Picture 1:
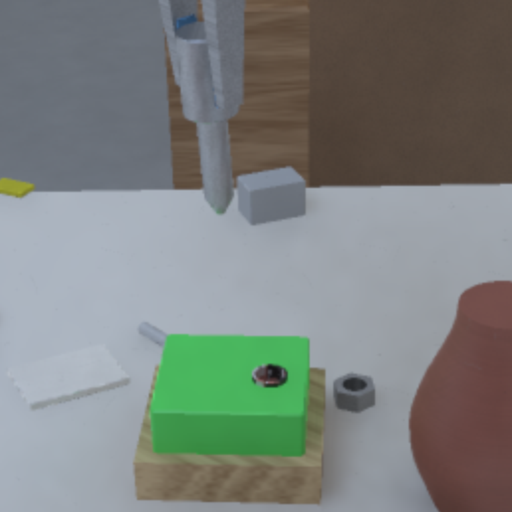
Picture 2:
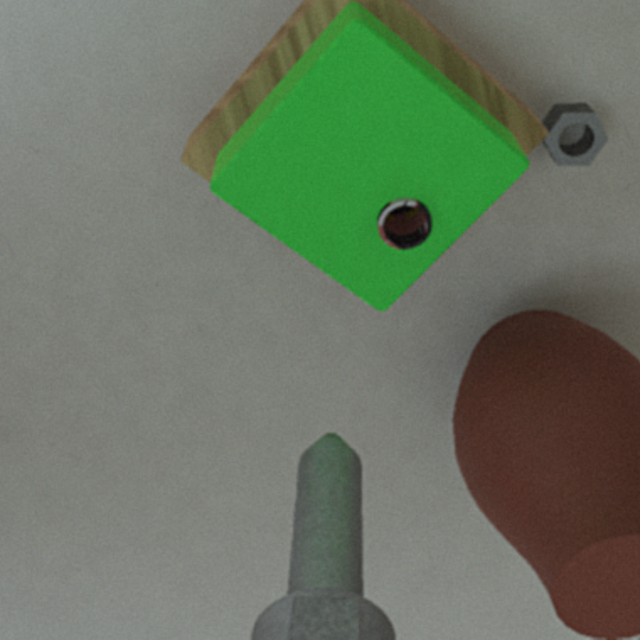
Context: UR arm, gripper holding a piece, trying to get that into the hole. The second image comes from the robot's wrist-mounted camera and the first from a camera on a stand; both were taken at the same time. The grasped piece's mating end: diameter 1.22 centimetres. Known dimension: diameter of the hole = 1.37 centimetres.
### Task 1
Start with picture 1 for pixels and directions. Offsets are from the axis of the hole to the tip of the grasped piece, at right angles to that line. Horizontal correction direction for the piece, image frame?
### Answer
right

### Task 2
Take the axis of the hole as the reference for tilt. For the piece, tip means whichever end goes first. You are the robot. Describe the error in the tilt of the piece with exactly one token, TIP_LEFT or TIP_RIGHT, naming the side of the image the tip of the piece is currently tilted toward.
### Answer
TIP_RIGHT

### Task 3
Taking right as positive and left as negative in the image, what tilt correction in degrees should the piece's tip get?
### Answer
-3.0°

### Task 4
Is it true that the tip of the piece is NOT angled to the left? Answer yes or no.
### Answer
yes

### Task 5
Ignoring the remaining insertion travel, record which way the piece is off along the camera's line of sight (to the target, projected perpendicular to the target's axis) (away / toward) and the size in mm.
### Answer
Toward, 15.0 mm

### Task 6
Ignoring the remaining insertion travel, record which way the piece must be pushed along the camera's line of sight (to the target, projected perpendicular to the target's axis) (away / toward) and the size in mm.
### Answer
Away, 15.0 mm
